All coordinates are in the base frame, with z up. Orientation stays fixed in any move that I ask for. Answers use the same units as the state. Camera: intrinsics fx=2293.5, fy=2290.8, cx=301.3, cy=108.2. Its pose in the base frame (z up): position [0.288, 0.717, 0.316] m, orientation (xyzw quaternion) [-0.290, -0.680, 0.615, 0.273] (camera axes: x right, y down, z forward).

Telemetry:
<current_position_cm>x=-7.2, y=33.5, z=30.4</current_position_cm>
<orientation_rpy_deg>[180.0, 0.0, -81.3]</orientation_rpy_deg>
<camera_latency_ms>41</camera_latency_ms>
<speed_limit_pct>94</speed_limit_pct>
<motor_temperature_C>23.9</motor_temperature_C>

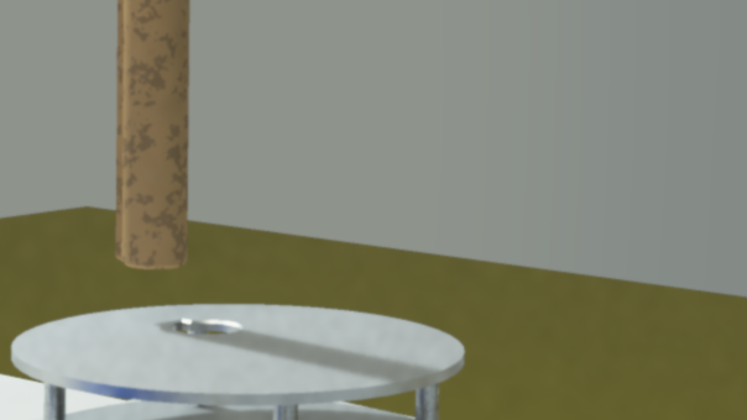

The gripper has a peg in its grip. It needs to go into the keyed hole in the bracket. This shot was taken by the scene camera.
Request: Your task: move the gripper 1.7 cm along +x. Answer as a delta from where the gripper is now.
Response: x=1.7, y=0.0, z=0.0
